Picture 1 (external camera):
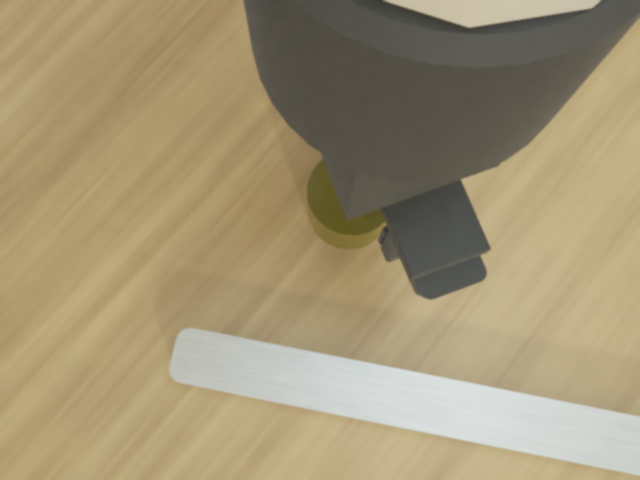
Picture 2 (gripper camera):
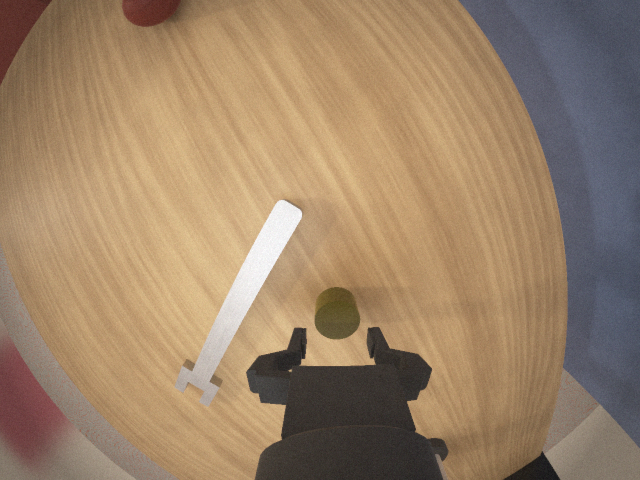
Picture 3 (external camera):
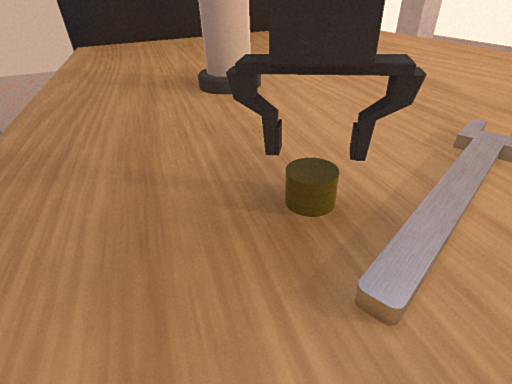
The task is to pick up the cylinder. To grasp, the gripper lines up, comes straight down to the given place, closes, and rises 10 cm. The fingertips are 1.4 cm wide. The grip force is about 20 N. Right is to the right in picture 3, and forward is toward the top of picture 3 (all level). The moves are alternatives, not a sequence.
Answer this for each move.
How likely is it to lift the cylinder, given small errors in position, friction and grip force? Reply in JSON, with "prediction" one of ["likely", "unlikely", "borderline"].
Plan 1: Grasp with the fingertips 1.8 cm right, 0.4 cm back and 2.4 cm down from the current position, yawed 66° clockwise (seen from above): {"prediction": "unlikely"}
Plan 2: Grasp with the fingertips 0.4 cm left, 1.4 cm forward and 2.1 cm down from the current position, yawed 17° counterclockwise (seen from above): {"prediction": "unlikely"}
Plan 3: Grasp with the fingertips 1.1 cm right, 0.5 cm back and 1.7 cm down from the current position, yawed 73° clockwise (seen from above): {"prediction": "borderline"}
